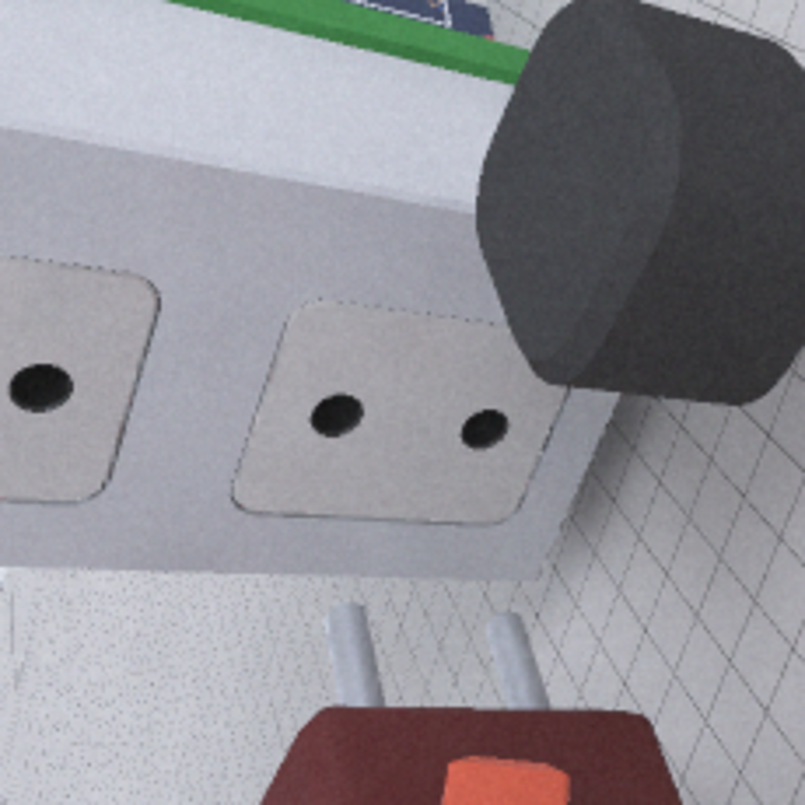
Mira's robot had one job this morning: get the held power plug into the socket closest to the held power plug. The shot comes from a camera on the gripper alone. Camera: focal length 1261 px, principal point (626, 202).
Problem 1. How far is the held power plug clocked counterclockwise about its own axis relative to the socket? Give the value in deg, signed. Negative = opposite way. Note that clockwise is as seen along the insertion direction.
-3
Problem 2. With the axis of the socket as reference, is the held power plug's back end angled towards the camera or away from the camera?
away
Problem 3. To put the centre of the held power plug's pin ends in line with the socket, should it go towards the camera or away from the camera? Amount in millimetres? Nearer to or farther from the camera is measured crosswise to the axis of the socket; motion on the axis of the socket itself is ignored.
towards, 8.7 mm
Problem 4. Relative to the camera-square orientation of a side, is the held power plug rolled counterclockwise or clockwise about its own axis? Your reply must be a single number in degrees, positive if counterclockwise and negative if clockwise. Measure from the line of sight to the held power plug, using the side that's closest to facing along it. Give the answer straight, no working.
-32
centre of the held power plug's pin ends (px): (426, 617)
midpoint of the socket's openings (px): (413, 422)
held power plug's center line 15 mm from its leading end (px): (457, 737)
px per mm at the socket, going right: 8.5
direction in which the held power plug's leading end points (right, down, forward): [-0.33, -0.55, 0.77]
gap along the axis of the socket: 21.2 mm
